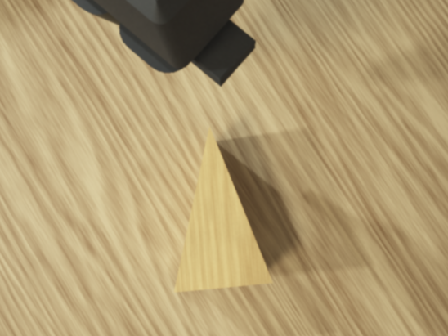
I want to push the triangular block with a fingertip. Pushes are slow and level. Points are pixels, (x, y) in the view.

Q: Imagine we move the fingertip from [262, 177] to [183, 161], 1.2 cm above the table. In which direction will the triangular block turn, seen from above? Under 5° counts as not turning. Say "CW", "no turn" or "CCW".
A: CCW
